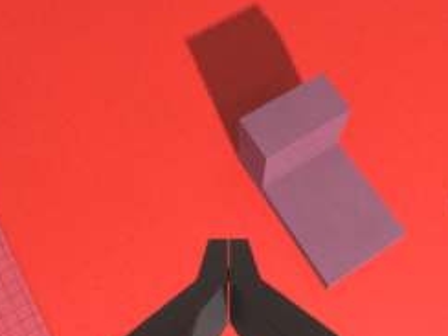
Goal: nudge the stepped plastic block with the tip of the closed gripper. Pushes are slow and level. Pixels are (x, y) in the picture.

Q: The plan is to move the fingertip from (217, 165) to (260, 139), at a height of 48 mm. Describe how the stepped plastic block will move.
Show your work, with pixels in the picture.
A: In the picture, it goes mostly right.
The center of mass is at (304, 162). Projected to the push's height, it's at (310, 142).
The push's line passes above the center of mass.
Pushing right, above the center of mass, turns it clockwise.
Answer: It slides, and turns clockwise by about 10° (seen from above).
